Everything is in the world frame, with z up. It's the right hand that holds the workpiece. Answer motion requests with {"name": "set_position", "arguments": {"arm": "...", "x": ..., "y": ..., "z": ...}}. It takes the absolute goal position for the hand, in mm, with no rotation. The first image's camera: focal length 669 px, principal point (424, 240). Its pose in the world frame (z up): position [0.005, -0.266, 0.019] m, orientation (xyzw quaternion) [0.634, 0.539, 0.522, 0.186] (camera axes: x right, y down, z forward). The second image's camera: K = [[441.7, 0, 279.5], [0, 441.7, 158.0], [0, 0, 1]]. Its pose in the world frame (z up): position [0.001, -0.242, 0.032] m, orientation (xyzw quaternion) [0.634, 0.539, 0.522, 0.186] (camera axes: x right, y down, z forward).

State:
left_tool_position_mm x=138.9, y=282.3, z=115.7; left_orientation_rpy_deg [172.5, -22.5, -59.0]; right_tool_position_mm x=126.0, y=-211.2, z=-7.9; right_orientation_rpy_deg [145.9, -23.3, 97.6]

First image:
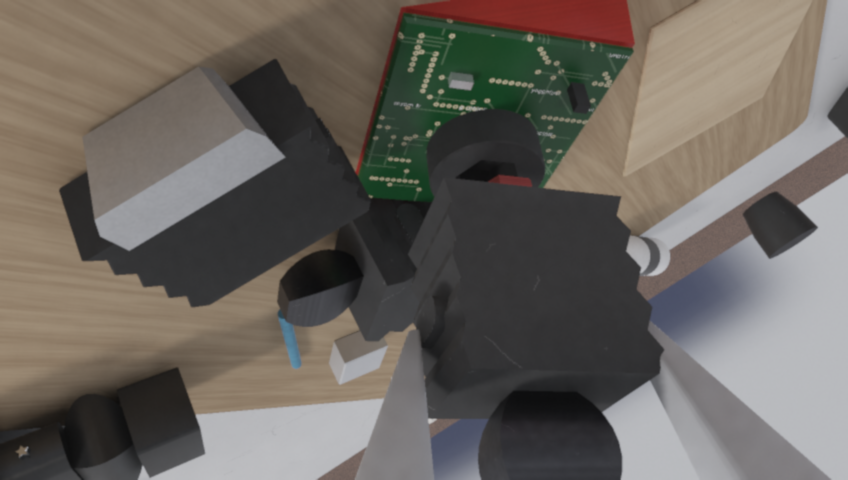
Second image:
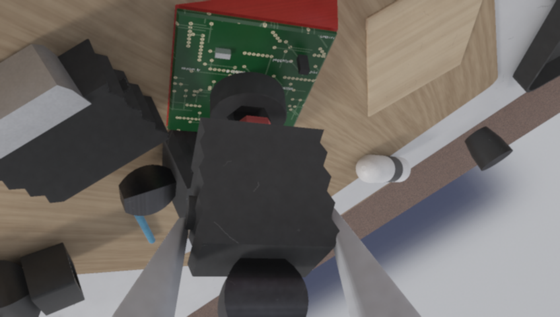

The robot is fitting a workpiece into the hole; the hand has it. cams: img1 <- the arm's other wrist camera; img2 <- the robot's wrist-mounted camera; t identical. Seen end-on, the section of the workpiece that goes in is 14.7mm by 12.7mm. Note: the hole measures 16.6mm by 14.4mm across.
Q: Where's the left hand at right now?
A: x=138.9, y=282.3, z=115.7
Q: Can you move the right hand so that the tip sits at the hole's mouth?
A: {"name": "set_position", "arguments": {"arm": "right", "x": 135.4, "y": -207.7, "z": -17.2}}
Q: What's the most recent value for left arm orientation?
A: [172.5, -22.5, -59.0]
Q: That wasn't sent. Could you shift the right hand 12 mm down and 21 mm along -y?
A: {"name": "set_position", "arguments": {"arm": "right", "x": 126.0, "y": -232.2, "z": -19.9}}
